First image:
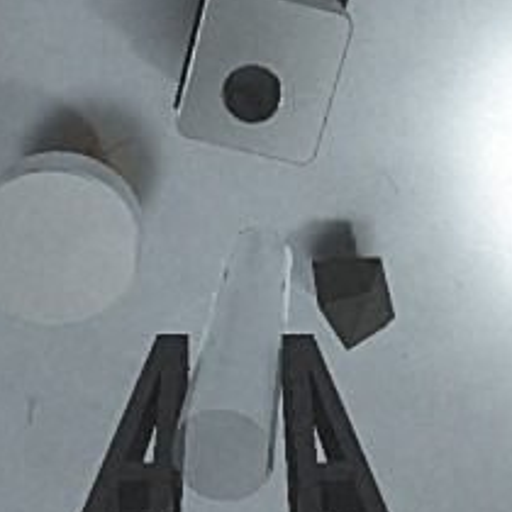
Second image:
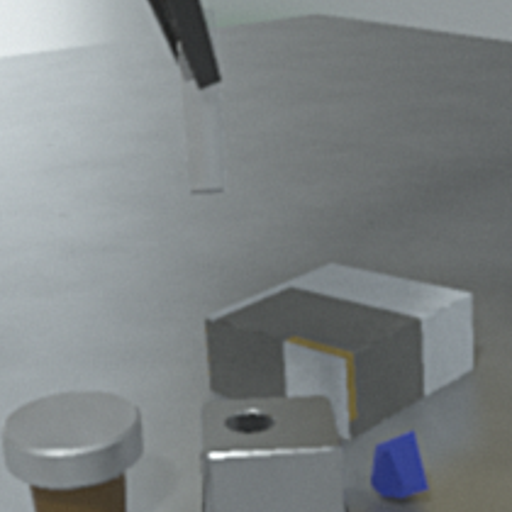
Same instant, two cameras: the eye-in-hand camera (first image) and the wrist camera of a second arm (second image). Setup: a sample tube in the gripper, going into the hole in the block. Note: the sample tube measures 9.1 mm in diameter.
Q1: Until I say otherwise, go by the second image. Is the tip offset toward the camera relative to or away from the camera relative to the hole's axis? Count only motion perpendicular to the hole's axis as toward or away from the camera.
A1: Toward
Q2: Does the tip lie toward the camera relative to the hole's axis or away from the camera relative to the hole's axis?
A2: Toward
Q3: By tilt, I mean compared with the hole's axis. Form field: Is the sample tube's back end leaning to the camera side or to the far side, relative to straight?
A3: The back end leans 6° to the far side.
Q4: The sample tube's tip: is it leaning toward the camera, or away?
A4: toward
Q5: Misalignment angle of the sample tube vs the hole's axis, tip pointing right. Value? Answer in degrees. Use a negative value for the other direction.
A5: -1
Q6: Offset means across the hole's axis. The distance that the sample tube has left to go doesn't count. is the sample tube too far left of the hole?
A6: yes
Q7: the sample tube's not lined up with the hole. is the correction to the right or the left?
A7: to the right
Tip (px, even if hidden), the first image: (259, 256)
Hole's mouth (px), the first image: (252, 94)
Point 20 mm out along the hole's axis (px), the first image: (254, 125)
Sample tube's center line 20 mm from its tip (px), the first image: (245, 330)
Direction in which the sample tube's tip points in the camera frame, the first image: [0.10, -0.18, 0.98]
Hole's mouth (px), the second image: (250, 421)
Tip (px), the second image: (207, 191)
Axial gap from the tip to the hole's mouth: 59.3 mm
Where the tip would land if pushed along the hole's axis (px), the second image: (226, 425)
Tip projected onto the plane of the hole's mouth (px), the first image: (251, 122)
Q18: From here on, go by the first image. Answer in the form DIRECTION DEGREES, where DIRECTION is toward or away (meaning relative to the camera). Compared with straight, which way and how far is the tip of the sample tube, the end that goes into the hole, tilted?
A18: away 3
